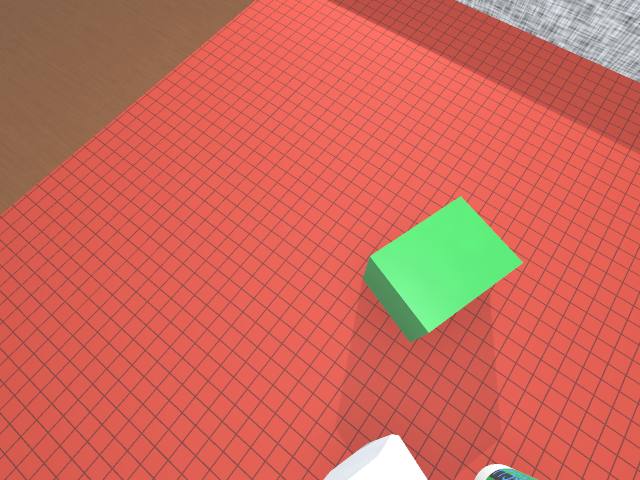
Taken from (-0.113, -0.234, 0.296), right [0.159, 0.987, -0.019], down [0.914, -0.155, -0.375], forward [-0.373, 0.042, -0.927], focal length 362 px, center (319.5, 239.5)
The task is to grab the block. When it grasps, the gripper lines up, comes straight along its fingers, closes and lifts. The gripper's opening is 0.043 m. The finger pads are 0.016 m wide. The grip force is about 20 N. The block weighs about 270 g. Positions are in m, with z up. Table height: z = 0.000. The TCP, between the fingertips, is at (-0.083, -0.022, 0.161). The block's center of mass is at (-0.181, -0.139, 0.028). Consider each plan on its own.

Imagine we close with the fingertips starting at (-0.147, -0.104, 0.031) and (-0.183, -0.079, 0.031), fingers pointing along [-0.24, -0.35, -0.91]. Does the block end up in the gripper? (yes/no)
no

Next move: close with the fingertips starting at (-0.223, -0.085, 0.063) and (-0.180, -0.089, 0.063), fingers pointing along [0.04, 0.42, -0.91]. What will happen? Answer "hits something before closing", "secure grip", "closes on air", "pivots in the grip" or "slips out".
closes on air
